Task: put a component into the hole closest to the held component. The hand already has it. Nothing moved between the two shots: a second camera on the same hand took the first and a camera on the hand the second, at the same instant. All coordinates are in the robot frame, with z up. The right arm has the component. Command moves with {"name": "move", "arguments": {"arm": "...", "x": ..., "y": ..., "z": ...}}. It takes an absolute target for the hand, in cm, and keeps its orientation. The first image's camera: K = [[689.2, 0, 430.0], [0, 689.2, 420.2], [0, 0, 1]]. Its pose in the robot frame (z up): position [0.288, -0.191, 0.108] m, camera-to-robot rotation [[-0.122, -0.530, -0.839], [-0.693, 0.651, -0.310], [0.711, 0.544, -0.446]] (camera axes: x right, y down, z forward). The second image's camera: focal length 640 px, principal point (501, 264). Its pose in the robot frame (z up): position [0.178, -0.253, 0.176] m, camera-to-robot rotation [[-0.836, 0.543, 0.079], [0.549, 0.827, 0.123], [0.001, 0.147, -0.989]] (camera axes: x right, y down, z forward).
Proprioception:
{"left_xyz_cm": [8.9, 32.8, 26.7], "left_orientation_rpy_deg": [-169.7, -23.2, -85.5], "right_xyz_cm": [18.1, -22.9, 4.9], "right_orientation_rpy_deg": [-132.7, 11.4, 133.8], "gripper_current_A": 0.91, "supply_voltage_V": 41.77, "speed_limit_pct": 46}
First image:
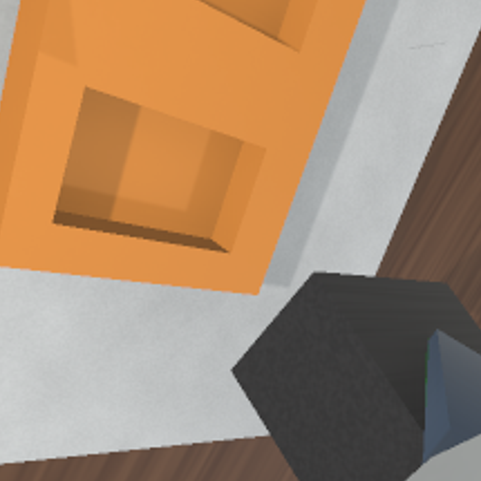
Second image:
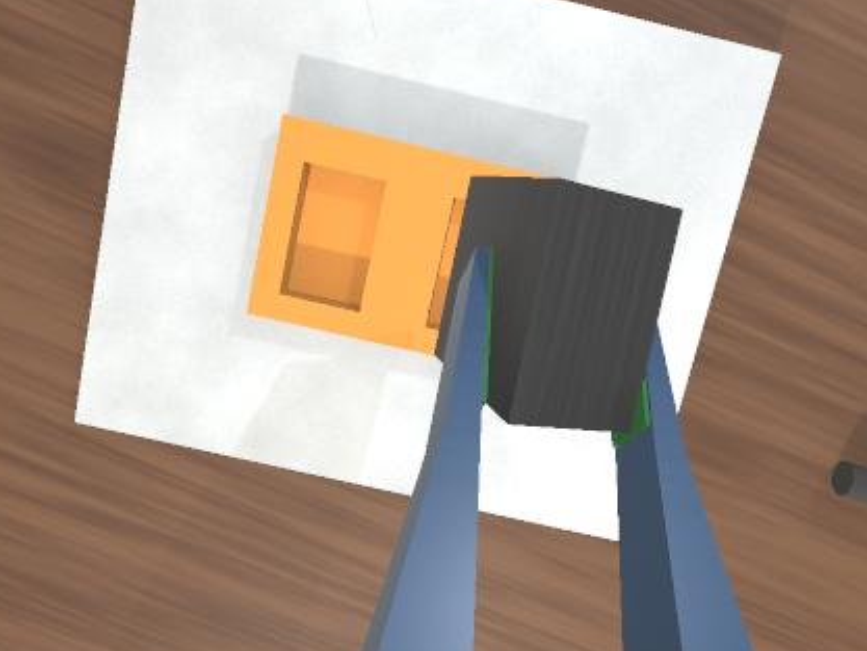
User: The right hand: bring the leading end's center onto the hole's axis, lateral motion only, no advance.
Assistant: {"name": "move", "arguments": {"arm": "right", "x": 19.1, "y": -22.6, "z": 4.9}}
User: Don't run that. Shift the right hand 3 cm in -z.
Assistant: {"name": "move", "arguments": {"arm": "right", "x": 18.1, "y": -22.9, "z": 1.9}}
